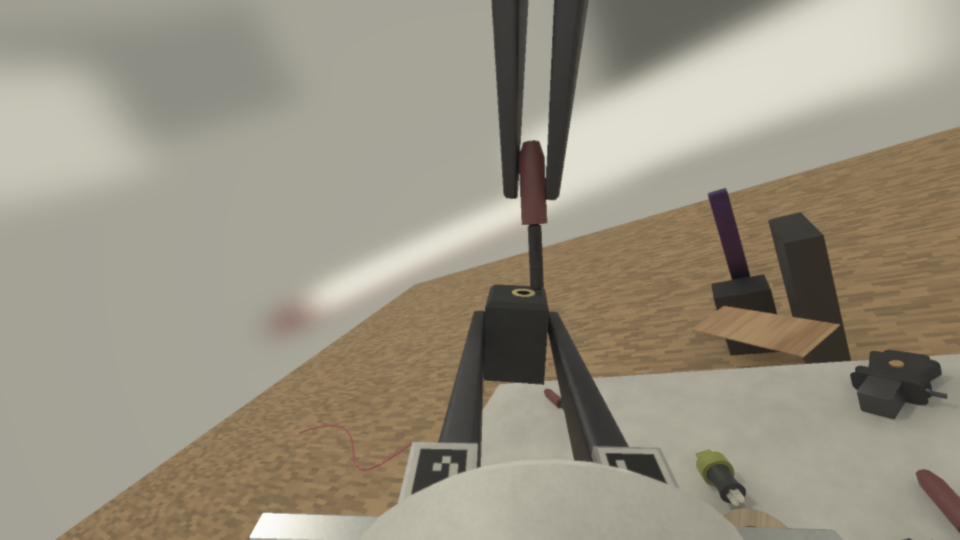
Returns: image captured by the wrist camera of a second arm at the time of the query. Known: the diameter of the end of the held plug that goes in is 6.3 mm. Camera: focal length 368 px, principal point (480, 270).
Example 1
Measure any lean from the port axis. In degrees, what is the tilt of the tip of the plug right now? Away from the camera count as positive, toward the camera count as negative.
-10°
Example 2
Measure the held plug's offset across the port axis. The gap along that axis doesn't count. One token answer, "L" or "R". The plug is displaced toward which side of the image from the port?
R
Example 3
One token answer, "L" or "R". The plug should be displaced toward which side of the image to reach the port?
L
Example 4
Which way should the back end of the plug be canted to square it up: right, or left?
It should be canted right.
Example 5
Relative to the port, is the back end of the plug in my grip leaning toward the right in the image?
No
